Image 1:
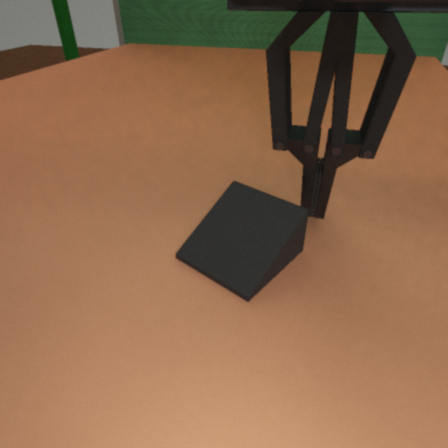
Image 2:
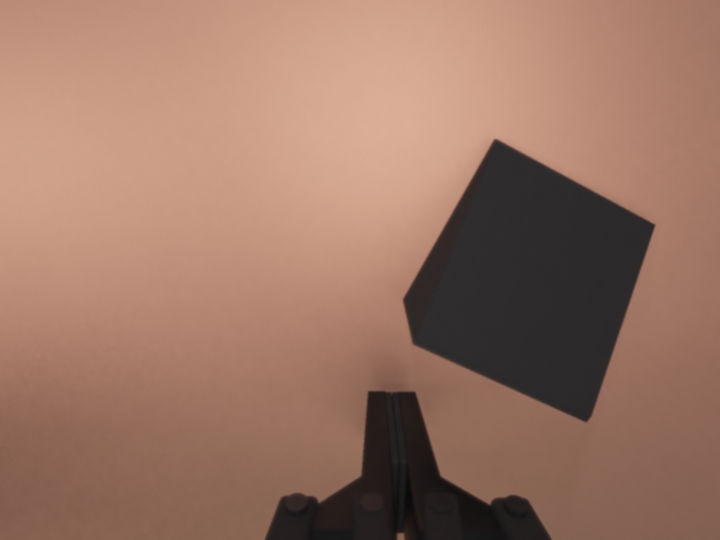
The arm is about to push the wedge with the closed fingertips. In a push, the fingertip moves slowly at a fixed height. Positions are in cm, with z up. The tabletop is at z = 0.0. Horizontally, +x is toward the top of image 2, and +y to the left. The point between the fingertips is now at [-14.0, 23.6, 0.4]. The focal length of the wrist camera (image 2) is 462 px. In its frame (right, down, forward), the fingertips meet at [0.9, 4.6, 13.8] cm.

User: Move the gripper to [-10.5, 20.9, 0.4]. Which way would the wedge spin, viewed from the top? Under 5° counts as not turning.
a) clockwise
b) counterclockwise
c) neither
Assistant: c

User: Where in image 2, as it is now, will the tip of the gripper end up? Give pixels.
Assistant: [491, 315]

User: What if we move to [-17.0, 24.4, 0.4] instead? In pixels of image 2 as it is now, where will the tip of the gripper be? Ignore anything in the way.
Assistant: [362, 500]

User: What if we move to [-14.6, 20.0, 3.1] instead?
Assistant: [539, 514]
